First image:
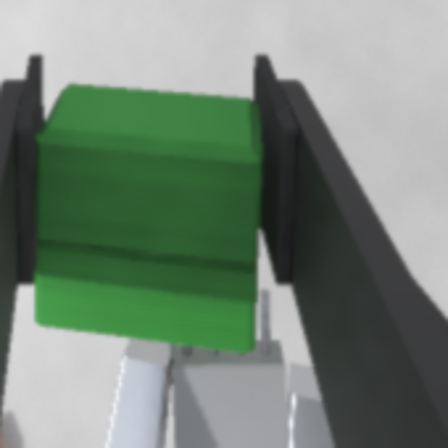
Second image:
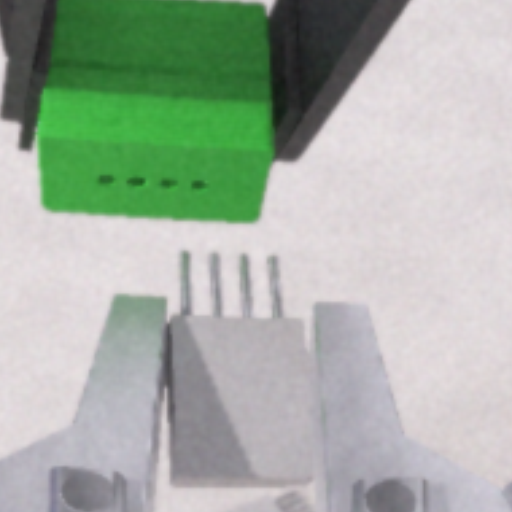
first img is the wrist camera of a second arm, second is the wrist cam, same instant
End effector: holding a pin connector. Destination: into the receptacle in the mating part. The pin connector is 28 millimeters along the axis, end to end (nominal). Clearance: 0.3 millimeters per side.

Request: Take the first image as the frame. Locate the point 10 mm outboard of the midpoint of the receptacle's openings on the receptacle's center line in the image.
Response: (147, 373)
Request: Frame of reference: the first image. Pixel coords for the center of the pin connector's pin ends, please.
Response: (224, 293)
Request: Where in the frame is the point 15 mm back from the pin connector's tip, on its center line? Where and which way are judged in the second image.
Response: (237, 374)
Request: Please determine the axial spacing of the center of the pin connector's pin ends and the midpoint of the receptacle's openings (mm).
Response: 4
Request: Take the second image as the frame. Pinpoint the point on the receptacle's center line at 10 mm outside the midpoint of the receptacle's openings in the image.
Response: (149, 258)
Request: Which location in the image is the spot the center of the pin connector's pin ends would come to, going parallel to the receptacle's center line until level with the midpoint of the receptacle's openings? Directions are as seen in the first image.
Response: (225, 265)
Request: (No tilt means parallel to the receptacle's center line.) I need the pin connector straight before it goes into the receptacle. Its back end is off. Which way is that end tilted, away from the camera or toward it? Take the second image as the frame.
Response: Away from the camera.
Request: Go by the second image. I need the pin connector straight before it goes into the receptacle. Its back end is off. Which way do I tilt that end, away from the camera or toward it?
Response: Toward the camera.
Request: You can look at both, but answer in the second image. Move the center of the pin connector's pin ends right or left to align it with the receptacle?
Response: left
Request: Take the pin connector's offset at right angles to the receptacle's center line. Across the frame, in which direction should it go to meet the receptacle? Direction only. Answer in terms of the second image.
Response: left
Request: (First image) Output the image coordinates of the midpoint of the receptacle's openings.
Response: (148, 298)
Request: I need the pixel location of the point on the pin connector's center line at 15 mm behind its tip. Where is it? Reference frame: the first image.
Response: (227, 392)
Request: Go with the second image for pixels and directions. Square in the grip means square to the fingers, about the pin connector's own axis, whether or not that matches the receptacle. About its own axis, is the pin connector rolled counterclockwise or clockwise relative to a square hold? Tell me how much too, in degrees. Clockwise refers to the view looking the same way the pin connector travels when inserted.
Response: 11° clockwise
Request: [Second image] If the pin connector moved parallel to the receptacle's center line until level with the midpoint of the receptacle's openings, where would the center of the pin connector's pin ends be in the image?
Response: (228, 227)
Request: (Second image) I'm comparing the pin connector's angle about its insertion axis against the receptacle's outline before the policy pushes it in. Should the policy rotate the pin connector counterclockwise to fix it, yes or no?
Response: Yes.
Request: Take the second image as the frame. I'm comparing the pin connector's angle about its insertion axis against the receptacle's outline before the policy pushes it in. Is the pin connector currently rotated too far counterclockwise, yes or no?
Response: No.
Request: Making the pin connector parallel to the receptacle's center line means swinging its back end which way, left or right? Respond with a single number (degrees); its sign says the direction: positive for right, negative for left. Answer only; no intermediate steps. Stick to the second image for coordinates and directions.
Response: -3
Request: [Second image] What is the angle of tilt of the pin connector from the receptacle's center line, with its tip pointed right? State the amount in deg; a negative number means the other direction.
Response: -3
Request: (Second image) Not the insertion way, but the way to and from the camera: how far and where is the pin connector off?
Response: 9 mm too far from the camera
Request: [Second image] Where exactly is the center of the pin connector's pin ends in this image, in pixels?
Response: (229, 255)
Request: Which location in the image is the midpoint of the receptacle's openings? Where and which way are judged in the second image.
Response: (152, 183)
